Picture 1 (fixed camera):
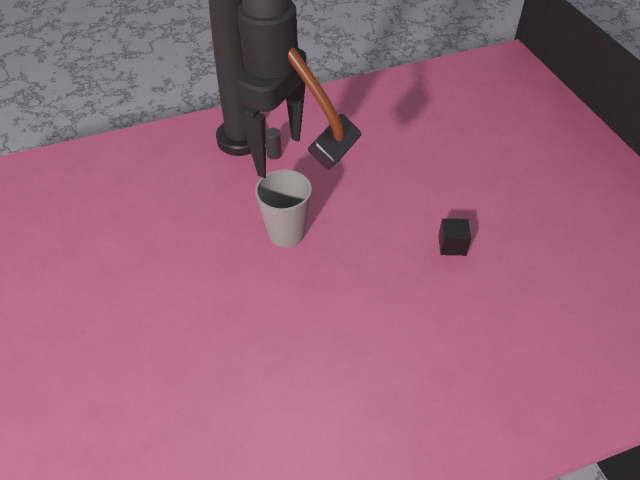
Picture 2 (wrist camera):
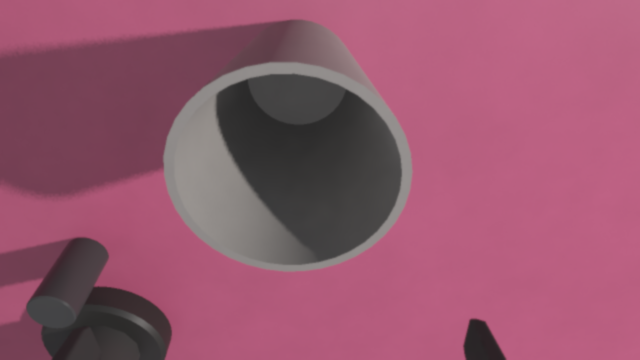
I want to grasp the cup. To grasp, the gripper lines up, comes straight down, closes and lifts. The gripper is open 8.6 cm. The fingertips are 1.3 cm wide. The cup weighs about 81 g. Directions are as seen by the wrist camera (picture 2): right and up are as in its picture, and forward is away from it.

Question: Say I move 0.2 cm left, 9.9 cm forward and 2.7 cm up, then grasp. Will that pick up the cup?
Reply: No

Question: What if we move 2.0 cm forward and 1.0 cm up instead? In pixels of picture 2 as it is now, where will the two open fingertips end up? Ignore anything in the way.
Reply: [131, 280] and [443, 274]

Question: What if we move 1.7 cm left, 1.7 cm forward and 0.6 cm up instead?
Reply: [65, 295] and [384, 289]

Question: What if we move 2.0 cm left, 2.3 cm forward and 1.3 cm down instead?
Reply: [66, 358] and [369, 352]
